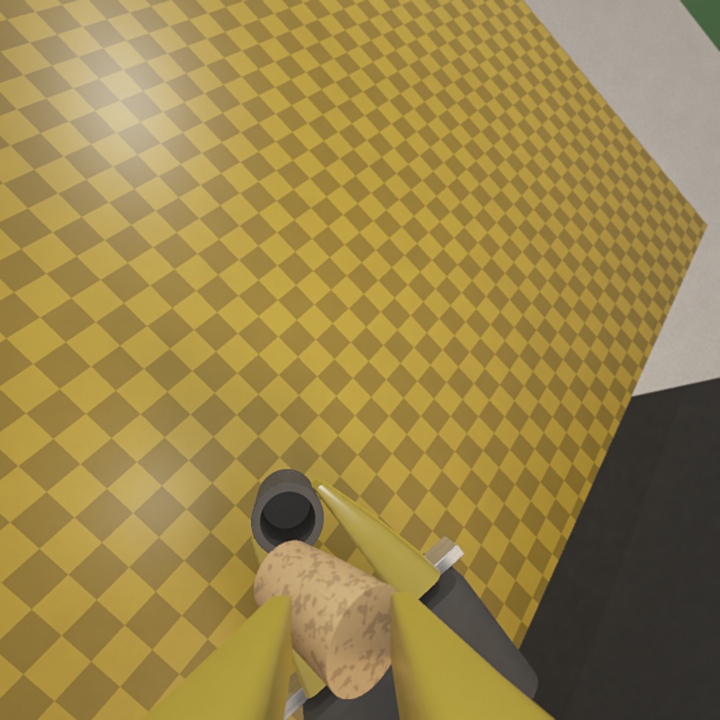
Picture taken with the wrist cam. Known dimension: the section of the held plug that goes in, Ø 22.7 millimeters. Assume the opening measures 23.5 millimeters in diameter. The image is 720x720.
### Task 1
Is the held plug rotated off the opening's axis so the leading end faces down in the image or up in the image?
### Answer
Up
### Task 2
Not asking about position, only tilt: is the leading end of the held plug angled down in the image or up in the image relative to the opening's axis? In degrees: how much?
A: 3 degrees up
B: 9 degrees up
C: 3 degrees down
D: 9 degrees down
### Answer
B
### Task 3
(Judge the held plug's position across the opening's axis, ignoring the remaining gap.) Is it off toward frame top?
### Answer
No
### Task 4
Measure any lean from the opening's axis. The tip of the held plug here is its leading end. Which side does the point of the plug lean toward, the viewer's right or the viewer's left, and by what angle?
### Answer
The viewer's left, 32°
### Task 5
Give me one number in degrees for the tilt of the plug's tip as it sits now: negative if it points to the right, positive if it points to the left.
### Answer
+32°
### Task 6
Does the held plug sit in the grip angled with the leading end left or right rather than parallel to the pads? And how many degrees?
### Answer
Left, 40 degrees
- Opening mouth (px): [288, 519]
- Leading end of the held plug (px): [285, 576]
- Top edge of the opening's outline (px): [288, 491]
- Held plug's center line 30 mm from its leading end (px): [357, 631]
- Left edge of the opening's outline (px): [259, 521]
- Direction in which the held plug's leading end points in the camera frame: [-0.67, -0.06, 0.74]
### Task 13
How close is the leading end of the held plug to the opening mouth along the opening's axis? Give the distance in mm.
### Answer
Unclear from nearly end-on: roughly 54 to 75 mm. A side view would settle it.
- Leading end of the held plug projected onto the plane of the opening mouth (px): [283, 521]
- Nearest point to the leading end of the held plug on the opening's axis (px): [292, 573]
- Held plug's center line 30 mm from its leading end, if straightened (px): [287, 626]
